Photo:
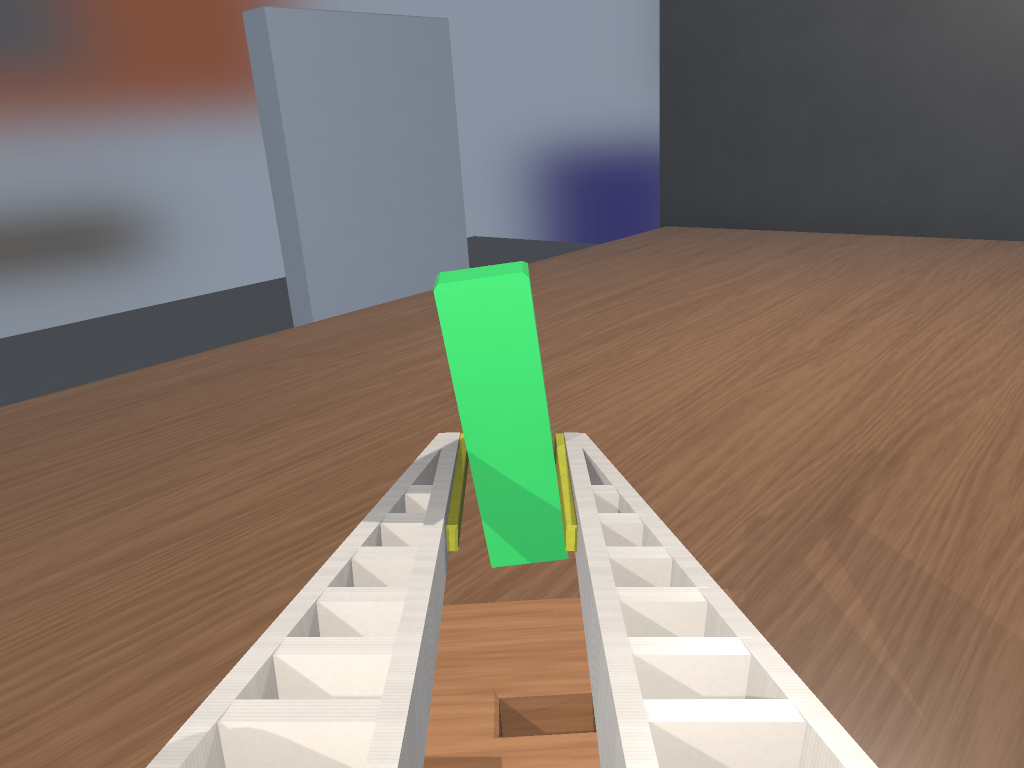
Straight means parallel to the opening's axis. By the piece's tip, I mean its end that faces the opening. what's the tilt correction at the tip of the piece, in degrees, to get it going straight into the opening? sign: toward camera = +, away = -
+10.9°
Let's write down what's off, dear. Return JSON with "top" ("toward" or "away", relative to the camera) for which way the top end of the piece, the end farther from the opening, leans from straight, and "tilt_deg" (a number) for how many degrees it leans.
{"top": "toward", "tilt_deg": 10.9}
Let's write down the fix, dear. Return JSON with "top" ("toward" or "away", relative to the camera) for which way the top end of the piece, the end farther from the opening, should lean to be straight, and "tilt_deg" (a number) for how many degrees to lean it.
{"top": "away", "tilt_deg": 10.9}
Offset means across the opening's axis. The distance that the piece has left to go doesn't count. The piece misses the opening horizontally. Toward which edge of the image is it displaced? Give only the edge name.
left
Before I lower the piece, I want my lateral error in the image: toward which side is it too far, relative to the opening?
The left.
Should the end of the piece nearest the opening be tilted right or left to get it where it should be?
left
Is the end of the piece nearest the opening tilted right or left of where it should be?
right
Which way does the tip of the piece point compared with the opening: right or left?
Right
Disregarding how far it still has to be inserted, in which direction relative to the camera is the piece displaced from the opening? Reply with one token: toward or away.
away
